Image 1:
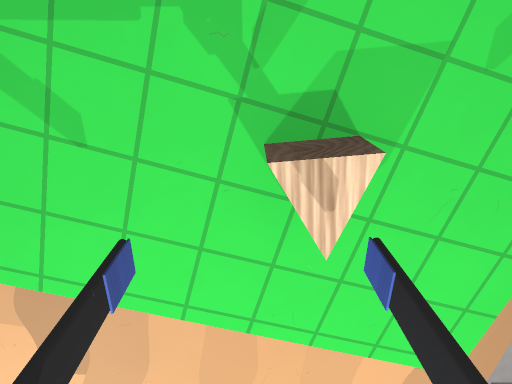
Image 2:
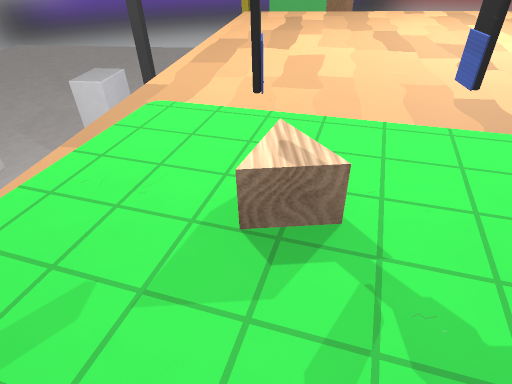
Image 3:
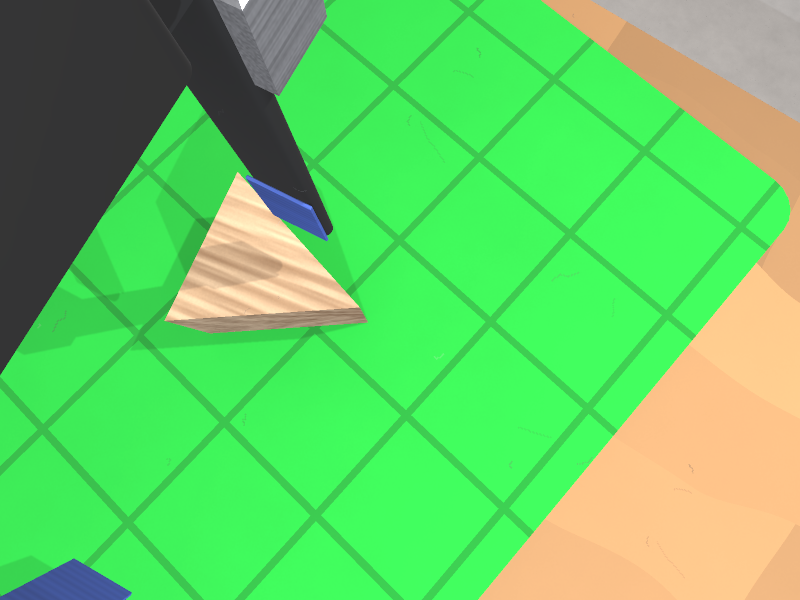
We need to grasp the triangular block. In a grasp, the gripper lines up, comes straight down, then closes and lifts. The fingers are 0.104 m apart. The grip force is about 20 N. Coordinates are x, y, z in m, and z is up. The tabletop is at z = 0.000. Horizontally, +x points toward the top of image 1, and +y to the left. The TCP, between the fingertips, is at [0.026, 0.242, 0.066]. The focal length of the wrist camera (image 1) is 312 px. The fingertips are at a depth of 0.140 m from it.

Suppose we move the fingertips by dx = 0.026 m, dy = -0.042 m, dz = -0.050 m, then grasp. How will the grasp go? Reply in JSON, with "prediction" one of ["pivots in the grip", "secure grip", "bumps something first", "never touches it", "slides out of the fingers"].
{"prediction": "secure grip"}

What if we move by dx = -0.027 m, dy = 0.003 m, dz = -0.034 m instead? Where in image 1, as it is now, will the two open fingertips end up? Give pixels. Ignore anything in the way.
[155, 262] and [334, 260]

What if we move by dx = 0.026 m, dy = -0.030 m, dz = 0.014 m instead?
[190, 216] and [465, 214]

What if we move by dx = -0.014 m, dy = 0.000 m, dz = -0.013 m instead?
[146, 264] and [353, 263]

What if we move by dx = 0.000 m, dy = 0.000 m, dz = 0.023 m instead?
[112, 289] and [386, 287]
